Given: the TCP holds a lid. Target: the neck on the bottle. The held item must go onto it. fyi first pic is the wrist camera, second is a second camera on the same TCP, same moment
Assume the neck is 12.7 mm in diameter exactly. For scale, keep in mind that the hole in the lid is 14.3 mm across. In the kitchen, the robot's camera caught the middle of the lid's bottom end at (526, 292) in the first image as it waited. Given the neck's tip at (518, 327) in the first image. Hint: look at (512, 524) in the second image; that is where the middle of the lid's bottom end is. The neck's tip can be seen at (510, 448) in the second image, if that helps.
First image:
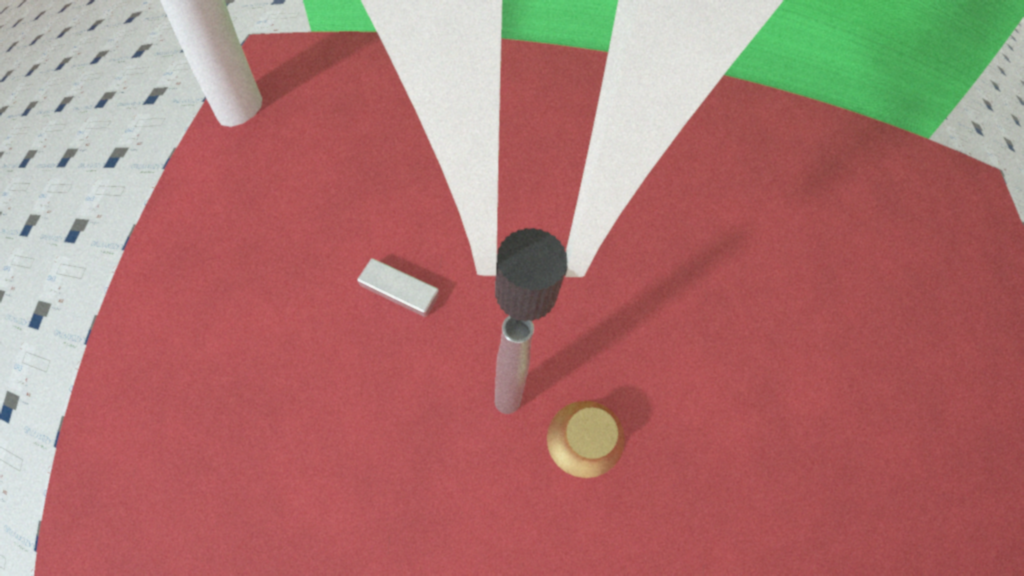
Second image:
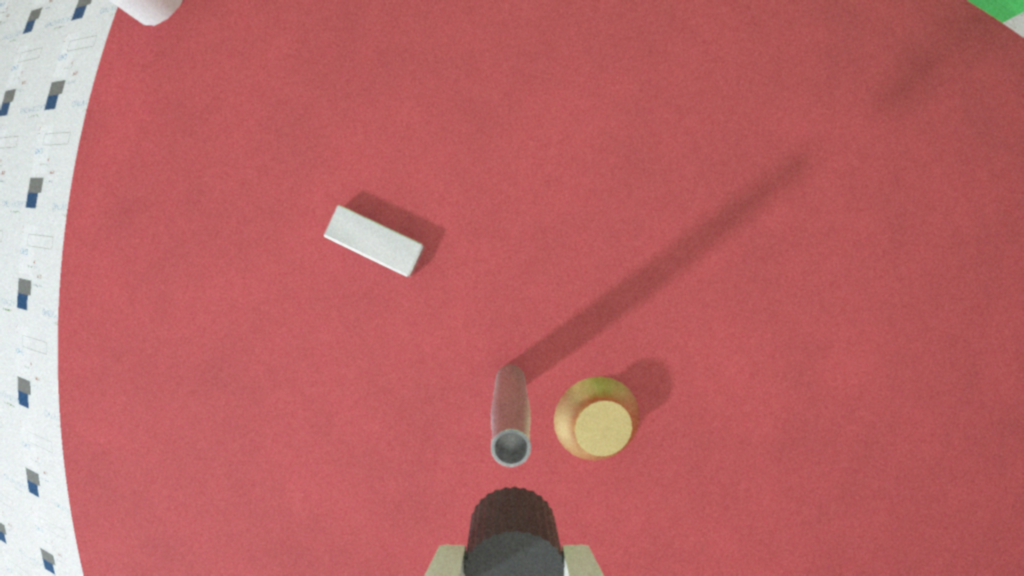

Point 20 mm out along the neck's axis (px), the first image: (521, 306)
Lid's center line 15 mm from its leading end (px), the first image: (530, 270)
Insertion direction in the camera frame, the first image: [-0.05, 0.44, 0.90]
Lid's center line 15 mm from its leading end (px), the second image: (513, 555)
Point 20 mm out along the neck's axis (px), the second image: (511, 470)
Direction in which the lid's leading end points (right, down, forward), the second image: [-0.02, -0.02, 1.00]
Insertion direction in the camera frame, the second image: [-0.01, -0.01, 1.00]
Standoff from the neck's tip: 4.27 cm
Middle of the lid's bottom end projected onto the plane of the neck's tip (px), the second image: (511, 464)
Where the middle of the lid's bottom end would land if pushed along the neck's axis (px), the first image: (518, 340)
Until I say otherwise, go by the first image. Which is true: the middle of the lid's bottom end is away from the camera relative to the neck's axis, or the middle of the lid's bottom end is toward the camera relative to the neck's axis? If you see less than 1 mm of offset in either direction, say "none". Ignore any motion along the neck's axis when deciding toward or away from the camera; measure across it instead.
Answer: Toward
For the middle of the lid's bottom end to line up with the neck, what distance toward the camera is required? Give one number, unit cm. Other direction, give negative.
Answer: -0.53
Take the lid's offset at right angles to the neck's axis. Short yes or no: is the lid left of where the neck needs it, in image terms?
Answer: No
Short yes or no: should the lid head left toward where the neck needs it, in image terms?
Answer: Yes
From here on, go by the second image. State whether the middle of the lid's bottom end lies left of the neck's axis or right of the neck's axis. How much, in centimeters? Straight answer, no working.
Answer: 0.02 cm right
